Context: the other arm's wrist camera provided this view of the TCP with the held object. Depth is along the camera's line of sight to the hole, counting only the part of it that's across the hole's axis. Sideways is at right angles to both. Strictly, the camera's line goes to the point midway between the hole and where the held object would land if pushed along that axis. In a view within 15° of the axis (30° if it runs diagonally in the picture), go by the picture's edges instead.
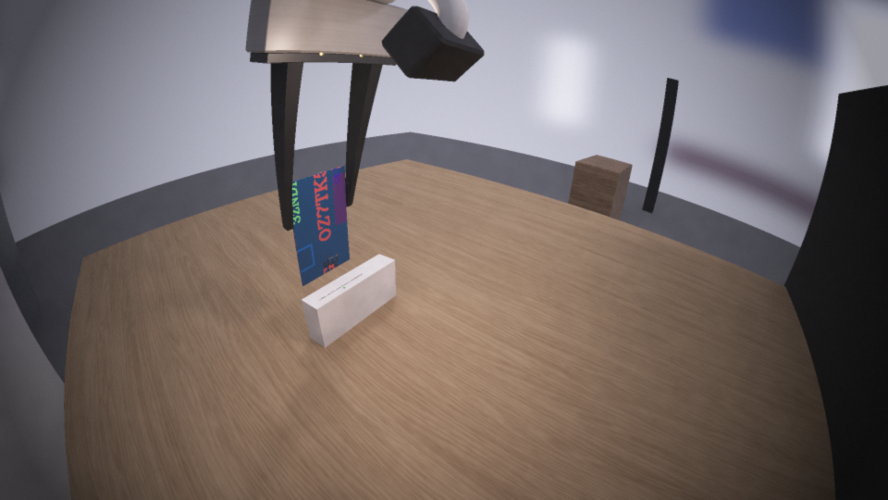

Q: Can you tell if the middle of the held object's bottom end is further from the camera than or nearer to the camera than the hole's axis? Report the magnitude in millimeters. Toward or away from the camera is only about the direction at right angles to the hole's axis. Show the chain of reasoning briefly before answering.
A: Lower end at (327, 272), hole at (341, 286)
Gap along the axis ≈ 21.7 mm
Pushed straight in, it lands at (330, 293)
Its miss has a component of 5.5 px nearer to the camera
Scale that way ≈ 0.62 px/mm
Offset = 5.5 / 0.62 = 8.9 mm
=> 8.9 mm nearer

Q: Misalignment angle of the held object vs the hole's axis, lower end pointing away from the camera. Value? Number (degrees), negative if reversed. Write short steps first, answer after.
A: Lower end at (327, 272)
50 mm back along its center line: (321, 218)
If it were straight, that would be at (320, 217)
The difference has a component of 0.9 px nearer to the camera
At about 0.47 px/mm, that's 0.9 / 0.47 = 1.9 mm
Its top leans asin(1.9 / 50) = 2° that way, so its lower end points further from the camera
=> 2

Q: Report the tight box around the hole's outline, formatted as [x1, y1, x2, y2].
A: [319, 273, 361, 299]

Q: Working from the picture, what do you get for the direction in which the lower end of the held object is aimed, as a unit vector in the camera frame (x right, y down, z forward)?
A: [-0.07, 0.87, 0.49]

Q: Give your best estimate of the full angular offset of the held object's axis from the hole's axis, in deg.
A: 2
